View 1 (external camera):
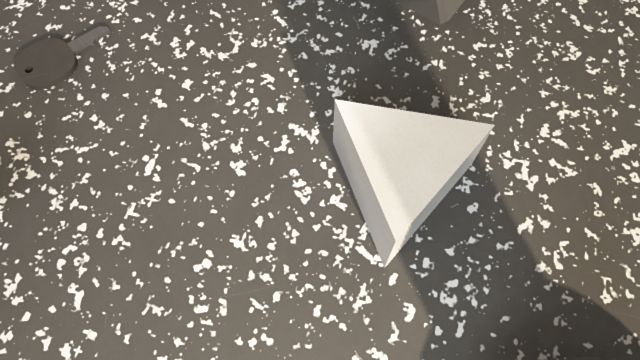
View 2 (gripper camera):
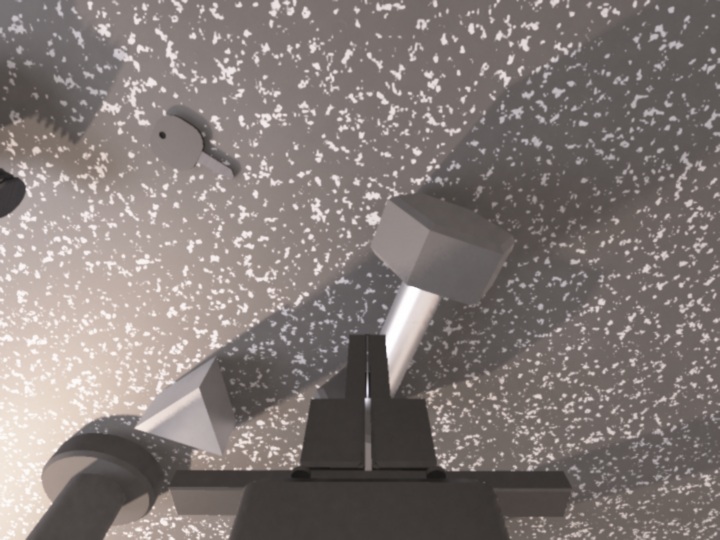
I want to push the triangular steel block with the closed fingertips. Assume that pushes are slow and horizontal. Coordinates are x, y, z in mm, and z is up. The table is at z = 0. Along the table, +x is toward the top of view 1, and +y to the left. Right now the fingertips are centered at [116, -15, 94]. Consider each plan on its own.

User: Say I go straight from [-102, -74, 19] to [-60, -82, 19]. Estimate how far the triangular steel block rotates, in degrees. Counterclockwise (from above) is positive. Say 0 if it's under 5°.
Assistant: 0

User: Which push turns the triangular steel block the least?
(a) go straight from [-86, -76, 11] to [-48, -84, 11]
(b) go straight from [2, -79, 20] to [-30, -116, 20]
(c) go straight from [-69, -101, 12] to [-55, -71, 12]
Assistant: (a)

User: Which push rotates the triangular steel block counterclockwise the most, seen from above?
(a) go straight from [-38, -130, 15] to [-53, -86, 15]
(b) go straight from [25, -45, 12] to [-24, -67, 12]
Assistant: (b)
